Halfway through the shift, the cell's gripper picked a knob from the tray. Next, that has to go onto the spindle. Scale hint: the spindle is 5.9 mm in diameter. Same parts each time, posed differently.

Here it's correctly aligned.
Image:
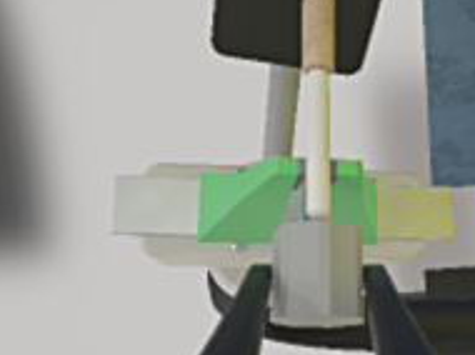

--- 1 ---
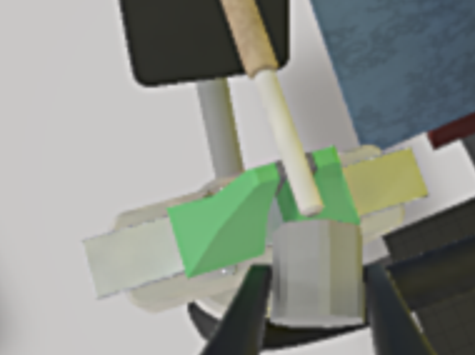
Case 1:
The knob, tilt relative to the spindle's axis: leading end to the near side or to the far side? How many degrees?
2° to the far side
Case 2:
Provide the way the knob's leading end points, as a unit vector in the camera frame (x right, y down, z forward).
[0.00, -0.94, 0.34]
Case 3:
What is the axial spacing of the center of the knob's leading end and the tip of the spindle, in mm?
4

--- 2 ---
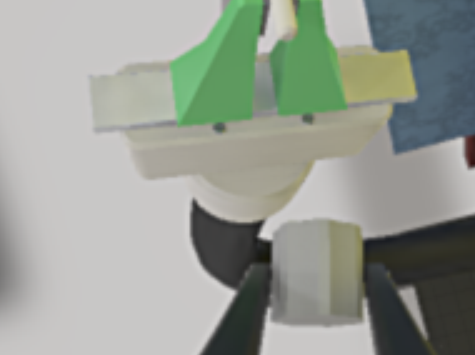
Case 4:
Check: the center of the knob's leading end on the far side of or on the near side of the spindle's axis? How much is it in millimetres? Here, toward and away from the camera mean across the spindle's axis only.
4 mm to the far side
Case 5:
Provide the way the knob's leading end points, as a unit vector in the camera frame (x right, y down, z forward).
[0.00, -0.94, 0.34]
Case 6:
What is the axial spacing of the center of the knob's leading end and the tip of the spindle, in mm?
53
